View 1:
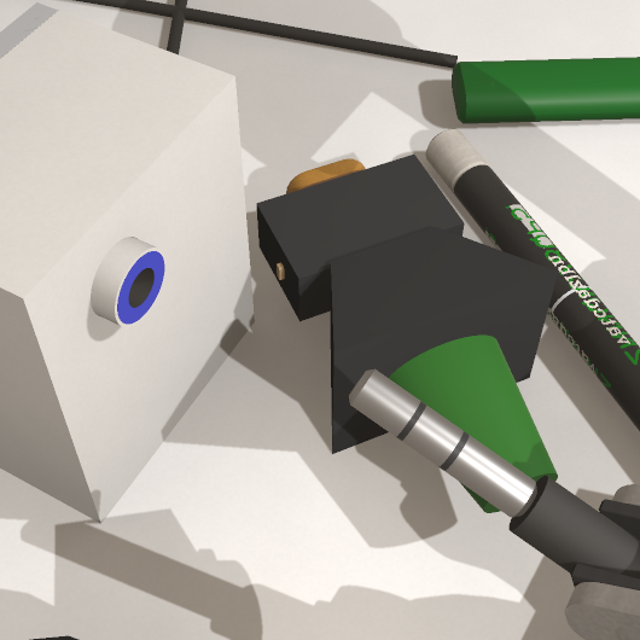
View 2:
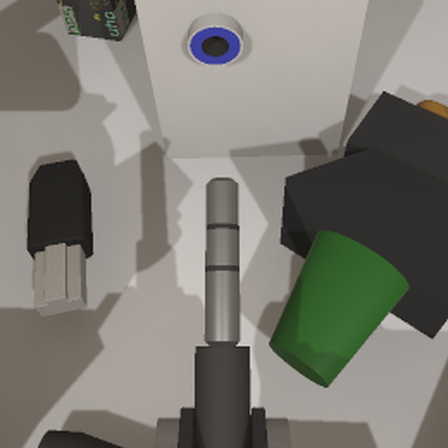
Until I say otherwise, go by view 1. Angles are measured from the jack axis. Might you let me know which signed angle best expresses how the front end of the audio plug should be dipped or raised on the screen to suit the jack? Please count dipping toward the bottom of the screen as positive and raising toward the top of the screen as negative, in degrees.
+10°

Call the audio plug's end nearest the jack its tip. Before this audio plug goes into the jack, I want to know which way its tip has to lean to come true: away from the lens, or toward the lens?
Away from the lens

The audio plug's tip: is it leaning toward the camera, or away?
toward

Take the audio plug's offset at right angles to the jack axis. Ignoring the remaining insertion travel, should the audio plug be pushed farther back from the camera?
No.
